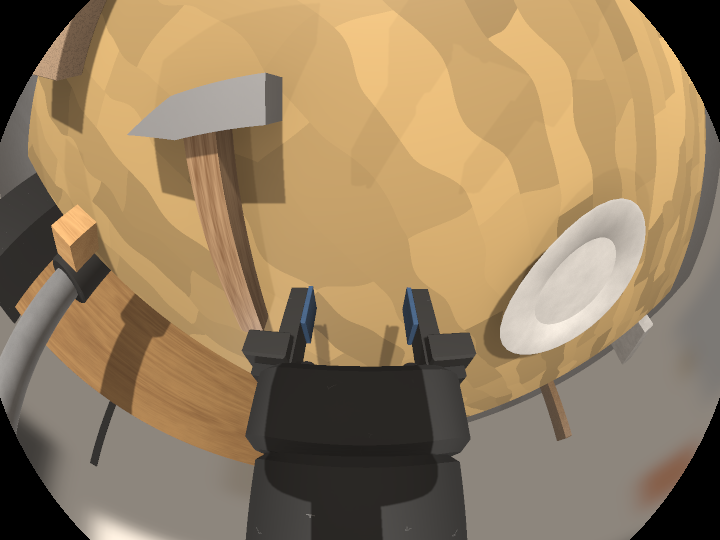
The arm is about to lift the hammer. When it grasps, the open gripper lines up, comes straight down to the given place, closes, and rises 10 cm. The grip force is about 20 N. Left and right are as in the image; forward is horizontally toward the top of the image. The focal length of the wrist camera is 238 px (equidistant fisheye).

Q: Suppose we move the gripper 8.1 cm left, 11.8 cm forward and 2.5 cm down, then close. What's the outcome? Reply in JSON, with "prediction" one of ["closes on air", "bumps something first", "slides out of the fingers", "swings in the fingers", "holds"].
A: {"prediction": "bumps something first"}
